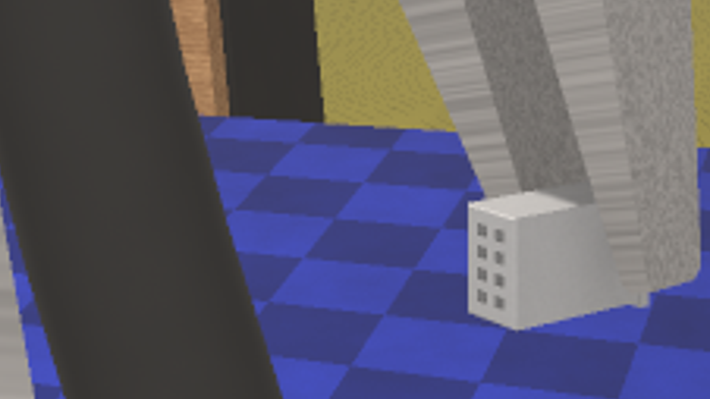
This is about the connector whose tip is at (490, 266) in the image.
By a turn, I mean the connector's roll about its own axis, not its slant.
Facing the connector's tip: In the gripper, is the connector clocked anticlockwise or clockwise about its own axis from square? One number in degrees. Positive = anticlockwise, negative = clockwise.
-17
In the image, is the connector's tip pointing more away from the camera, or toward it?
toward
